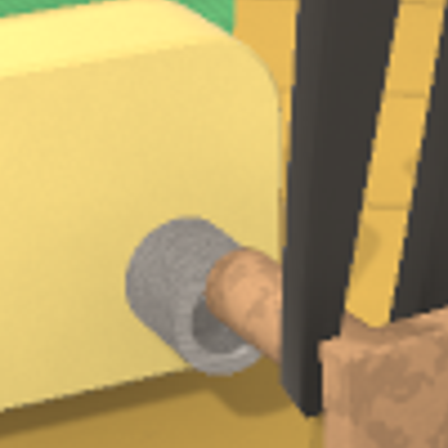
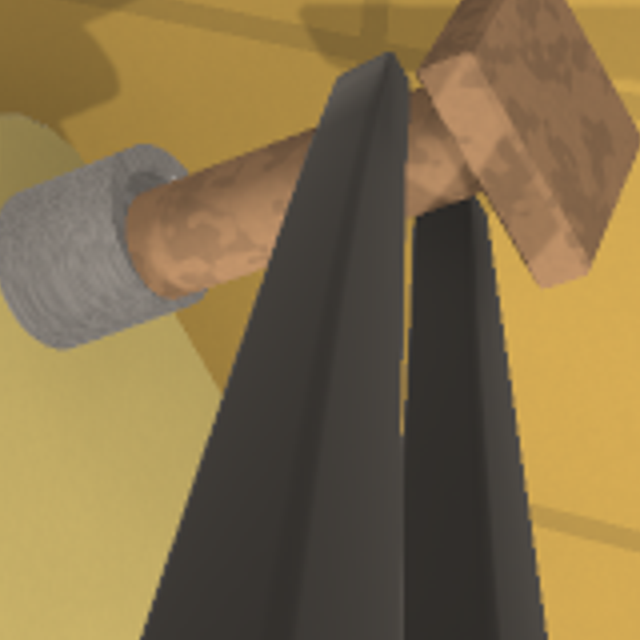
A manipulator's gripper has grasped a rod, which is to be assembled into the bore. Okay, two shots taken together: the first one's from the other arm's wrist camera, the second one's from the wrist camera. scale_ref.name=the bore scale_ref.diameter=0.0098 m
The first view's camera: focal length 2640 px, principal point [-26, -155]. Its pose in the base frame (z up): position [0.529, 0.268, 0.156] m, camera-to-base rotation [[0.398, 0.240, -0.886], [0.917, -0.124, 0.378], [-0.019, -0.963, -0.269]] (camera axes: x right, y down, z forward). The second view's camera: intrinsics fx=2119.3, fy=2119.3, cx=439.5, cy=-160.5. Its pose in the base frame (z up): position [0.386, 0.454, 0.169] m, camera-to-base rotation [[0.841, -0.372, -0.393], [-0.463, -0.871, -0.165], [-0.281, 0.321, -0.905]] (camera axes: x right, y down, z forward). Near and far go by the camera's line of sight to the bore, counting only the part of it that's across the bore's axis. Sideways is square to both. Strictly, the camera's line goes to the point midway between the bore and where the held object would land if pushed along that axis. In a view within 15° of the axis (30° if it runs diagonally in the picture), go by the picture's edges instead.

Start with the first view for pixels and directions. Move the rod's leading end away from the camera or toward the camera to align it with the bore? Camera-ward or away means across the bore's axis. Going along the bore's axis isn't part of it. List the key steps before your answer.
The first view: tip at [240, 285], bore at [230, 316]
The second view: tip at [162, 244], bore at [164, 224]
Let g be the gap along the axis, d the offset away from the first view's camera, and s the offset downward in the first view
s ≈ -3.5 mm
In the first view it looks -1.3 mm out along the axis: 0.62 g + 0.79 d + 0.01 s = -1.3
In the second view it looks 1.5 mm across the axis (down is positive): -0.9 d + 0.44 s = 1.5
Solving: g = 2.3 mm, d = -3.4 mm
Answer: away

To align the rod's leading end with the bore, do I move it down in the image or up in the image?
down

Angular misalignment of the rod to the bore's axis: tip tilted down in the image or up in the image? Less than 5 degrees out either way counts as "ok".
ok
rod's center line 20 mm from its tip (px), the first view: [330, 351]
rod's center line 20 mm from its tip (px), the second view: [354, 174]
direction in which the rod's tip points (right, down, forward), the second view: [-0.83, 0.36, 0.43]
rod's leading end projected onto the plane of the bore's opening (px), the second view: [141, 252]
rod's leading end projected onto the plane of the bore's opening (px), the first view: [231, 278]
